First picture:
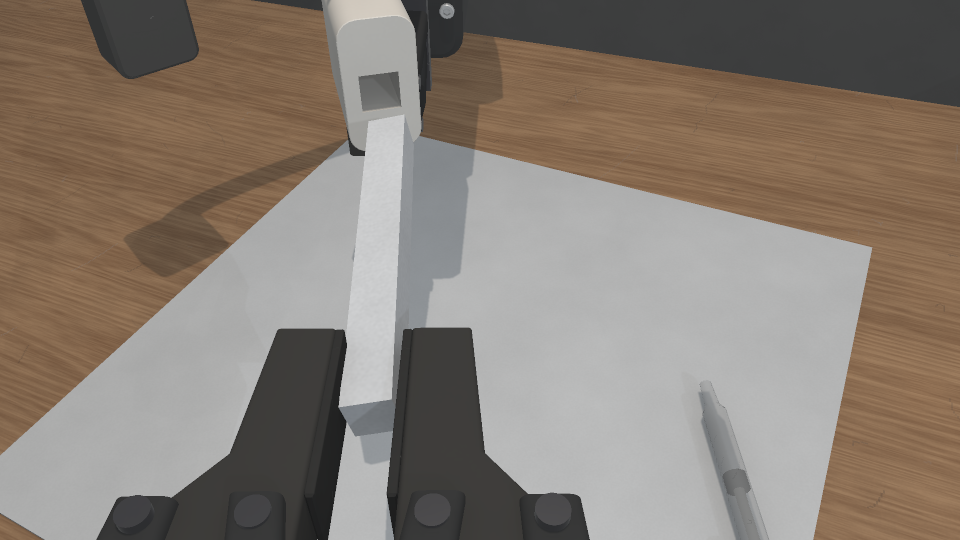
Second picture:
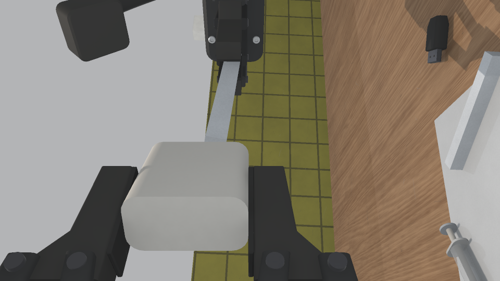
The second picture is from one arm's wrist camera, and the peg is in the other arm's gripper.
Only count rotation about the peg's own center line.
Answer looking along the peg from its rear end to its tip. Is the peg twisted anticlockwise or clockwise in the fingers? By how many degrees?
anticlockwise, 10°
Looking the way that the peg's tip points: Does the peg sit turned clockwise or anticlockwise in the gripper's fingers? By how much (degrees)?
anticlockwise, 10°
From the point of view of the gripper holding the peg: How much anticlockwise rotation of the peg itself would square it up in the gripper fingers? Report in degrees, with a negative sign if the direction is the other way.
-10
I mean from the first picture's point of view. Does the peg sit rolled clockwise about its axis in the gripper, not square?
no
